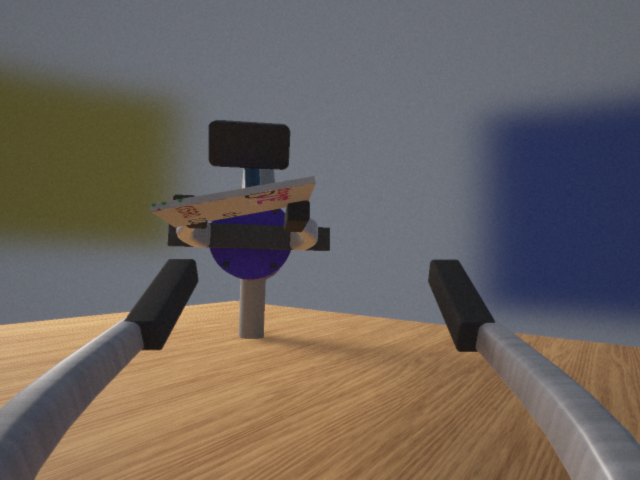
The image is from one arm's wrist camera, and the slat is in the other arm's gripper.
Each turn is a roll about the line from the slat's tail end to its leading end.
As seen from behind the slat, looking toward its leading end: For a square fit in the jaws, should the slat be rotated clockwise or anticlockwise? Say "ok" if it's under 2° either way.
anticlockwise
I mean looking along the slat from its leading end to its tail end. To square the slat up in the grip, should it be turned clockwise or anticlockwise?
clockwise
